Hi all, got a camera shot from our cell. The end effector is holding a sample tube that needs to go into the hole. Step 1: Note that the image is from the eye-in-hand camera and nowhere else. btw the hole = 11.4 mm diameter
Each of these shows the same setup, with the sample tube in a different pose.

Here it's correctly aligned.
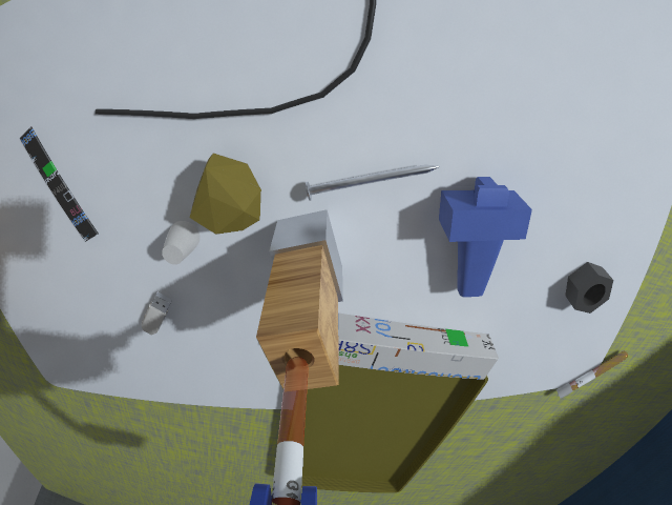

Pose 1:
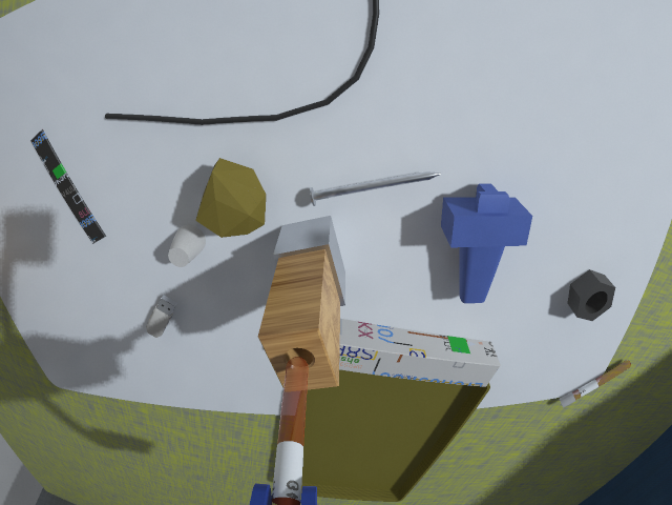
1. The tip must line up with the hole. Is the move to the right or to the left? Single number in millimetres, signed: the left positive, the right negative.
-0.3

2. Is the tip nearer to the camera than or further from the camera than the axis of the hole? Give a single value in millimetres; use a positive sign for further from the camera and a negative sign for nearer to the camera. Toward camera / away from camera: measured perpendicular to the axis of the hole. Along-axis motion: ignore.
-1.7

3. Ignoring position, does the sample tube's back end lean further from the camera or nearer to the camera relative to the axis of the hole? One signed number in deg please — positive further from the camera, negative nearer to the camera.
2

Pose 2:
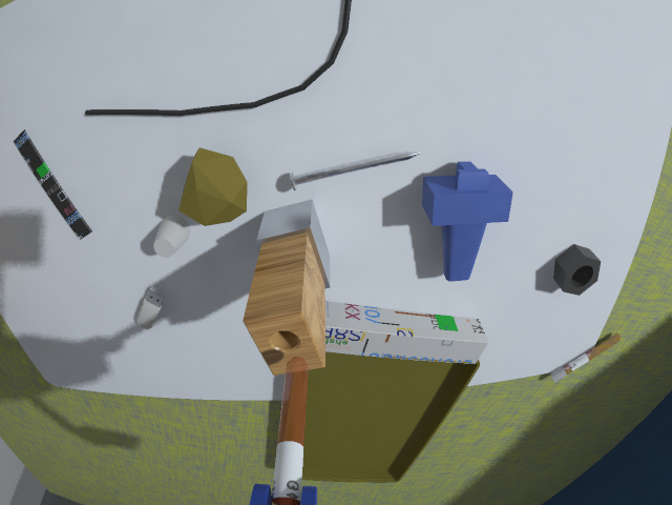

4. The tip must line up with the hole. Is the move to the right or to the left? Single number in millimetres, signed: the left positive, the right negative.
6.1

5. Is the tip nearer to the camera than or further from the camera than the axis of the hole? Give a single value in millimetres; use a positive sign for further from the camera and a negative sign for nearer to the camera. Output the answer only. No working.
1.1

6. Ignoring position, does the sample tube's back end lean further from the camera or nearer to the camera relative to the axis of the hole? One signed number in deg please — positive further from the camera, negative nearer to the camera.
0

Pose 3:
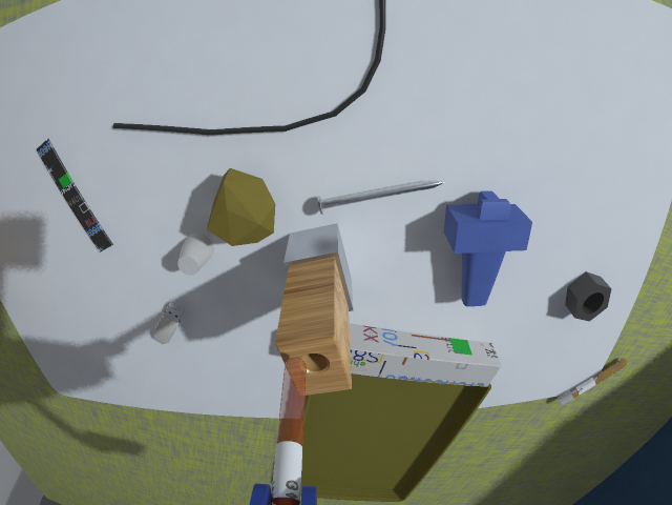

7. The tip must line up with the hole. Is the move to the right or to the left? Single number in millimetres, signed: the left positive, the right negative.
-7.6

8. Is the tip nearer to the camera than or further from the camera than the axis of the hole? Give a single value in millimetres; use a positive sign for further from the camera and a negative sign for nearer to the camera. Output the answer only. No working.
-6.9

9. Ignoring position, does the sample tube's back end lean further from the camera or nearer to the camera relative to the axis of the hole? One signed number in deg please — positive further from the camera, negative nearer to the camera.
2

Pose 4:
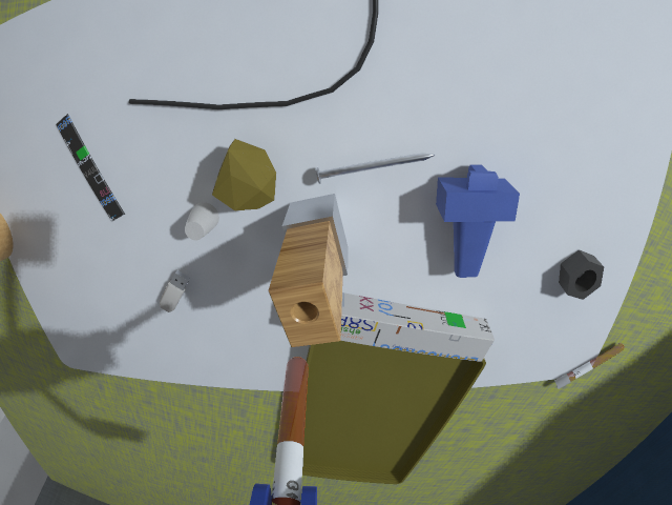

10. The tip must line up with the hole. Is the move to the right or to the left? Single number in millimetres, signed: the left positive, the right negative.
0.3

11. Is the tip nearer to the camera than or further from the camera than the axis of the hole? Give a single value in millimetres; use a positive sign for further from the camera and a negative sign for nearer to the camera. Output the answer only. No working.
2.1

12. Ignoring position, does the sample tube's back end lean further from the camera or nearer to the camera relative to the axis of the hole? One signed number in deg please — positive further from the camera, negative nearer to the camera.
2
